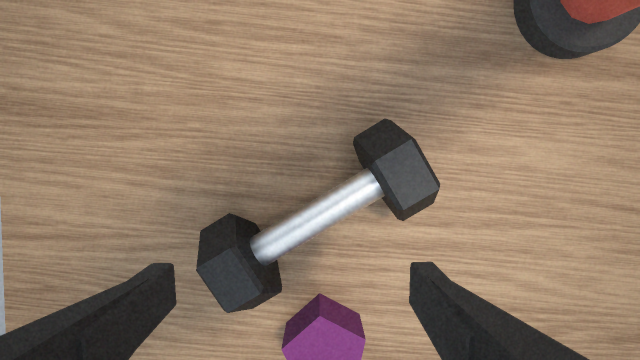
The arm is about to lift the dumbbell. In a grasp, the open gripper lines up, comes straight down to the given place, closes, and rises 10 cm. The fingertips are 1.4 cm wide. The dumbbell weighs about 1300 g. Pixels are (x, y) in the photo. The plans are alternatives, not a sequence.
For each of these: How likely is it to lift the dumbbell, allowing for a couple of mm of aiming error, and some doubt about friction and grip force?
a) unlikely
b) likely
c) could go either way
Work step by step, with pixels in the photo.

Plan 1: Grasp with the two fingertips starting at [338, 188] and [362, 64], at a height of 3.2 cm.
Way in: a finger hits the dumbbell at [344, 204].
Answer: a

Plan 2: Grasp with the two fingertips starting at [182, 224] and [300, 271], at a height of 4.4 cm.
Way in: clear.
The fingers overlap it by 1.9 cm from their tips.
They meet a corner or a slope.
That's too steep for friction to hold.
Answer: a
